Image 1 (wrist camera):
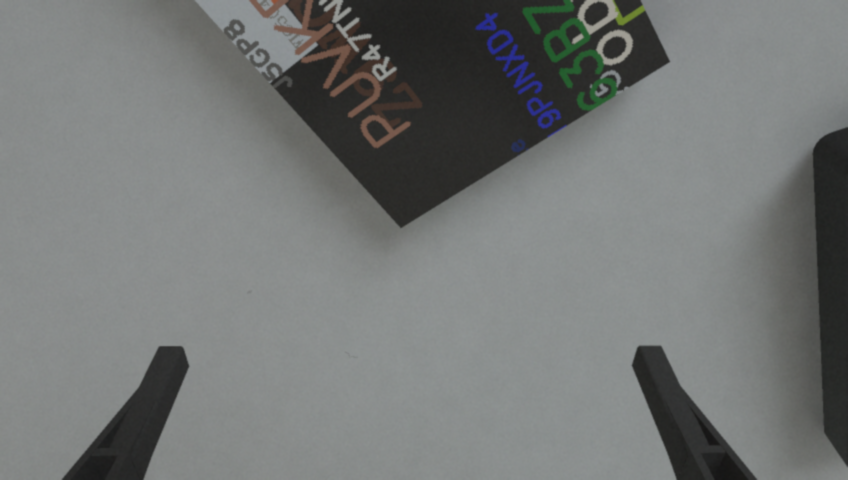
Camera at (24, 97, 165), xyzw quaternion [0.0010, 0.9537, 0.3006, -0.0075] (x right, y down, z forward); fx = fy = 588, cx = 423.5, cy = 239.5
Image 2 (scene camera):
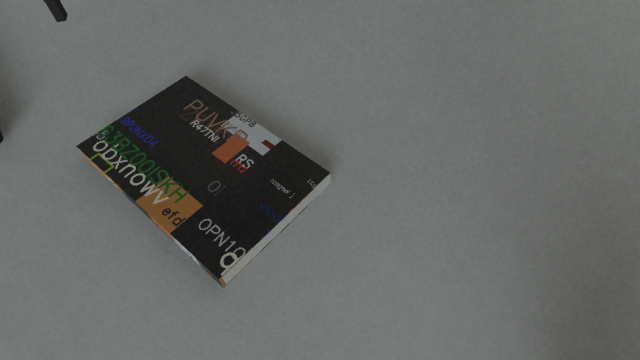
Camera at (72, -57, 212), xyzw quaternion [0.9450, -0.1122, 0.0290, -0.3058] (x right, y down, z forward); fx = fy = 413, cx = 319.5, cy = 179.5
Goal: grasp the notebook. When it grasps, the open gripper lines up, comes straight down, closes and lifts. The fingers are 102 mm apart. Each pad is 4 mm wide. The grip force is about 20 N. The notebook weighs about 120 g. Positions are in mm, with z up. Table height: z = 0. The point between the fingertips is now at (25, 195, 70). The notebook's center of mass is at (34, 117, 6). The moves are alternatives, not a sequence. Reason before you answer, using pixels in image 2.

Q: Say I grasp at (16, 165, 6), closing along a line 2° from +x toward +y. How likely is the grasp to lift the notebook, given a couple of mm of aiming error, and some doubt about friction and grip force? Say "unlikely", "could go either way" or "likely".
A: Open fingertips: (95, 131) and (243, 101)
Their height above the table: 6 mm
Way in: clear.
The fingers overlap it by 6 mm from their tips.
They meet a corner or a slope.
That's too steep for friction to hold.
Answer: unlikely

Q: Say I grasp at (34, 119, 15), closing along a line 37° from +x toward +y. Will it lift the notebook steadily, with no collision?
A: Open fingertips: (128, 208) and (256, 108)
Their height above the table: 15 mm
Way in: clear.
Between the pads: nothing. They close 3 mm short of it.
Answer: No

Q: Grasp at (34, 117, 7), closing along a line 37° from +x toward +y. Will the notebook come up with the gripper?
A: Open fingertips: (134, 217) and (258, 117)
Their height above the table: 7 mm
Way in: clear.
The fingers overlap it by 5 mm from their tips.
Width at the pads: 88 mm
Once gripped, the pads press on it head-on.
Weight: about 120 g
Center of mass: (201, 164), 2 mm horizontally from the middle of where it's gripped
The pads can hold that.
Answer: Yes.

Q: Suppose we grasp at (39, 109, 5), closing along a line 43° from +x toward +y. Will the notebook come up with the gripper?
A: Open fingertips: (149, 233) and (262, 123)
Their height above the table: 5 mm
Way in: clear.
The fingers overlap it by 7 mm from their tips.
Width at the pads: 89 mm
Once gripped, the pads press on it about 5° from head-on.
Weight: about 120 g
Center of mass: (201, 164), 9 mm horizontally from the middle of where it's gripped
The pads can hold that.
Answer: Yes

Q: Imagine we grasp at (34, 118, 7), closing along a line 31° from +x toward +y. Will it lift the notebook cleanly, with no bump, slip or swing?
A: Open fingertips: (129, 210) and (264, 121)
Their height above the table: 7 mm
Way in: clear.
The fingers overlap it by 4 mm from their tips.
Width at the pads: 89 mm
Once gripped, the pads press on it about 5° from head-on.
Weight: about 120 g
Center of mass: (201, 164), 0 mm horizontally from the middle of where it's gripped
The pads can hold that.
Answer: Yes

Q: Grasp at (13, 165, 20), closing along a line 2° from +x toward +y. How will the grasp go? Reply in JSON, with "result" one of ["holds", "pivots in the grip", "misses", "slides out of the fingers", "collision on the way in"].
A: Open fingertips: (80, 117) and (236, 87)
Their height above the table: 20 mm
Way in: clear.
Between the pads: nothing. They close 8 mm short of it.
Answer: {"result": "misses"}
